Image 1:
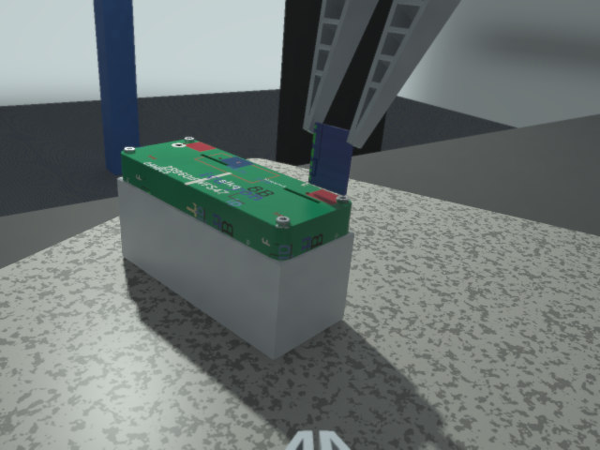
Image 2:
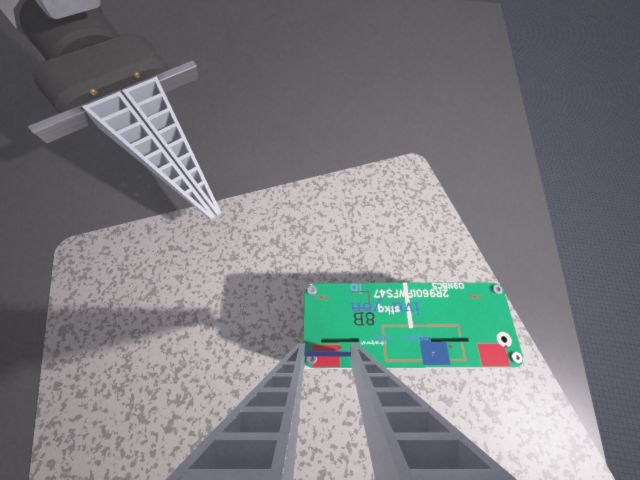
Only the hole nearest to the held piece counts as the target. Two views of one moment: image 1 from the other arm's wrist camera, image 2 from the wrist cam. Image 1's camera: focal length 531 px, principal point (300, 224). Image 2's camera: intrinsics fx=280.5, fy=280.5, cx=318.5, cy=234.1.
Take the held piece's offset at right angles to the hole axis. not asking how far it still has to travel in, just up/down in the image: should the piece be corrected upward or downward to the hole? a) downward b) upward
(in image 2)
b
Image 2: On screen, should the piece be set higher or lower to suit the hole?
higher
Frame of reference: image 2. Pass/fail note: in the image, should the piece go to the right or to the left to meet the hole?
To the right
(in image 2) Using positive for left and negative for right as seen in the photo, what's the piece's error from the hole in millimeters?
+9.7 mm
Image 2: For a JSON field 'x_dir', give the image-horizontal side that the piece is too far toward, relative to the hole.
left
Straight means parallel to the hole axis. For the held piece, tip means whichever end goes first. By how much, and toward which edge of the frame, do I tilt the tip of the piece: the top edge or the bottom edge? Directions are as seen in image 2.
3° toward the bottom edge
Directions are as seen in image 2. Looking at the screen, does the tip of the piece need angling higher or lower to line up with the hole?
Lower
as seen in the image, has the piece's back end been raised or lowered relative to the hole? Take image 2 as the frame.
it's been lowered.
